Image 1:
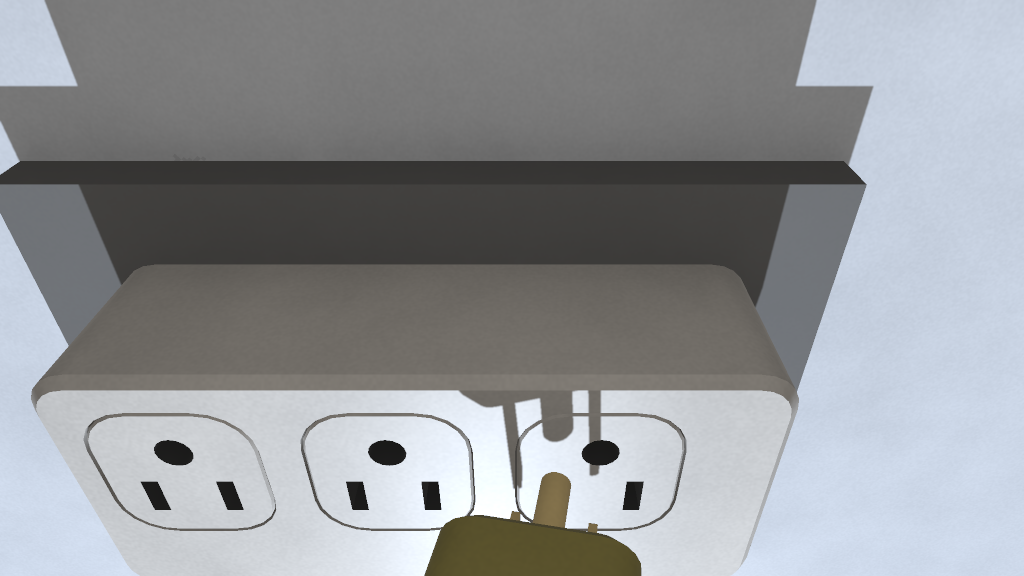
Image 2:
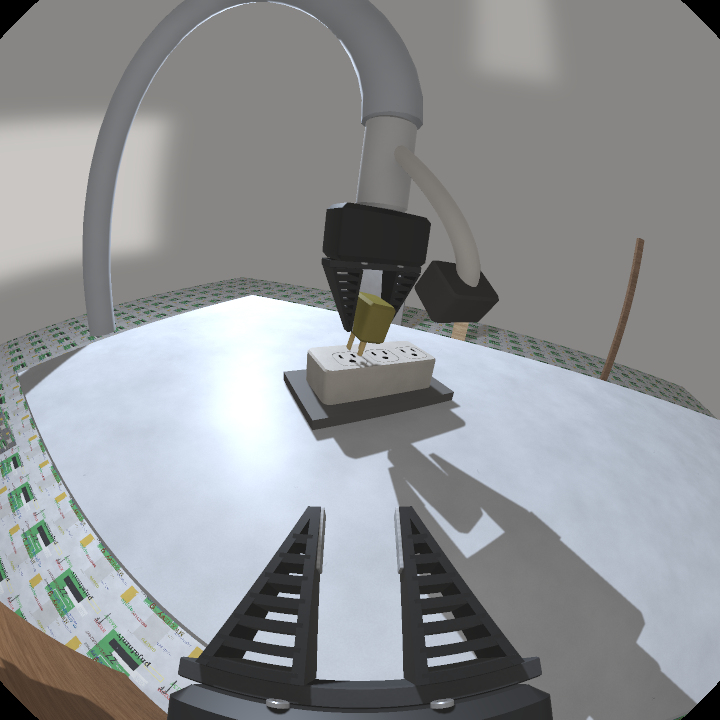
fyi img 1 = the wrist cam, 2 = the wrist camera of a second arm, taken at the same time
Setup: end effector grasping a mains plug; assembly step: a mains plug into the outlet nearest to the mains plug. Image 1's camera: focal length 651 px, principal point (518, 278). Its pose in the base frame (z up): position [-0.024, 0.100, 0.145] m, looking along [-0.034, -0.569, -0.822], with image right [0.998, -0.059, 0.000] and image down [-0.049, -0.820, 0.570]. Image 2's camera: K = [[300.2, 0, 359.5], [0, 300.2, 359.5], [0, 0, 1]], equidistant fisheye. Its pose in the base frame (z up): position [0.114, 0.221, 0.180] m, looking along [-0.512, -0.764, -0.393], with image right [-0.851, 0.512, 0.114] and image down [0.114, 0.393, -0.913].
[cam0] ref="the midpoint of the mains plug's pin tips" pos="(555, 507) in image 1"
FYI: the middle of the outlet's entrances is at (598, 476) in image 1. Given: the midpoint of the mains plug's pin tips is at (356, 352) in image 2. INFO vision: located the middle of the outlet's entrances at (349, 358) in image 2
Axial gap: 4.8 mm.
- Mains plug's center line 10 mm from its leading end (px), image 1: (546, 559)
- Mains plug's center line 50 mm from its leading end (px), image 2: (375, 300)
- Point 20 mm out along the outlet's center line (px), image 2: (351, 337)
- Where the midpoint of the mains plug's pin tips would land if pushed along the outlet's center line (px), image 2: (355, 357)
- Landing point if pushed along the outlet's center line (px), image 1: (553, 483)
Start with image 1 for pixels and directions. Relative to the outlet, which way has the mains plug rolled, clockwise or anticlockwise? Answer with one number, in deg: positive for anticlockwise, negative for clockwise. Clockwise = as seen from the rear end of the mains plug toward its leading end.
0
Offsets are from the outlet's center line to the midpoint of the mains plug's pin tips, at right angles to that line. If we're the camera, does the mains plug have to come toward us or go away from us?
toward us
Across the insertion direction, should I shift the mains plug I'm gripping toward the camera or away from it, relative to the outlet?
I should shift it toward the camera.
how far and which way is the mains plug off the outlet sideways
7 mm left
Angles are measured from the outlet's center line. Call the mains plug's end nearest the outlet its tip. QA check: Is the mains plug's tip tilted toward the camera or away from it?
The tip is tilted 7° away from the camera.
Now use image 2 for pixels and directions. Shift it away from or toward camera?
Toward
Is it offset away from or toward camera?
Away
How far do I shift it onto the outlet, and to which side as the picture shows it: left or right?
6 mm to the left
